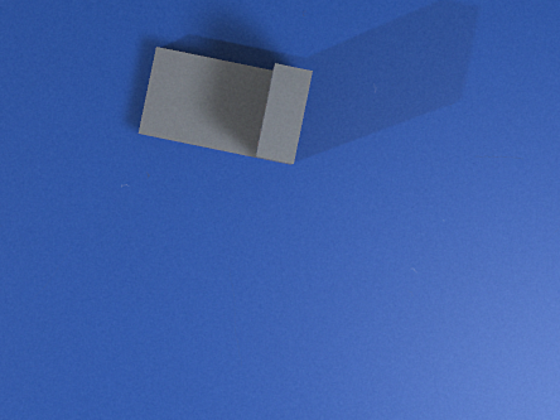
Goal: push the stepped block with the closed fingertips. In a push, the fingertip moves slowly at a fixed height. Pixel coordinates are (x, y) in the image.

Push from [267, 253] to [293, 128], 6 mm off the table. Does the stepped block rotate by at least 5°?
Yes.
